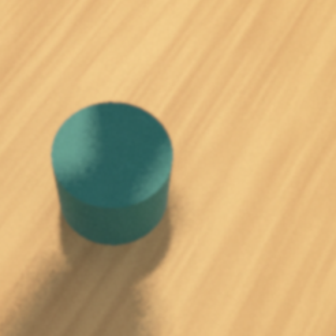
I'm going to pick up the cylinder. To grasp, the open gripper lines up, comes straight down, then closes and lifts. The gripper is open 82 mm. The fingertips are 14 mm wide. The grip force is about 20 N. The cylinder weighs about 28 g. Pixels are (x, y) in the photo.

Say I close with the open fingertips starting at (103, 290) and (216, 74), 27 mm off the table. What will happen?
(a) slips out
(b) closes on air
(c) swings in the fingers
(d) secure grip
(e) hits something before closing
a
